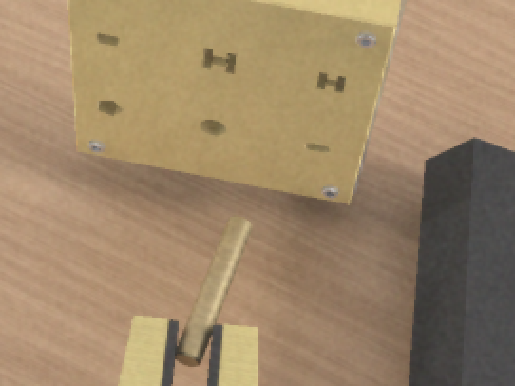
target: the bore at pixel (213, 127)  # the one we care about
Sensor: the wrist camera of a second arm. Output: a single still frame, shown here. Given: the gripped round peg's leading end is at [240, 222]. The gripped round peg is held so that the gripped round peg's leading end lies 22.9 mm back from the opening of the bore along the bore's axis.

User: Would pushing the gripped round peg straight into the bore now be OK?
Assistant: No. Swing the gripped round peg's tail end 8° right, pivoting on its leading end. Move the gripped round peg 11 mm left and 1 mm closer to the camera. Then push it straight in.
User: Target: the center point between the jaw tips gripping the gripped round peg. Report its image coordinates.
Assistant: [195, 331]
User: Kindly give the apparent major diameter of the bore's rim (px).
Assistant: 27
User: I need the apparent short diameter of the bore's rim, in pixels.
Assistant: 15
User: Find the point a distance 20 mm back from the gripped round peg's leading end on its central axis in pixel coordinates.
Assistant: [211, 297]
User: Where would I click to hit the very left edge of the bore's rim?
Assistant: [199, 124]
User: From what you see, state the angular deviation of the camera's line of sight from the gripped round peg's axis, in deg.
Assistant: 61
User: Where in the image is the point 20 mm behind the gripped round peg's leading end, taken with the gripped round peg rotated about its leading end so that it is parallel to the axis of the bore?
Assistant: [223, 300]
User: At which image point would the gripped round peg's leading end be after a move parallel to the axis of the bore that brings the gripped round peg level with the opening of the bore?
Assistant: [258, 140]
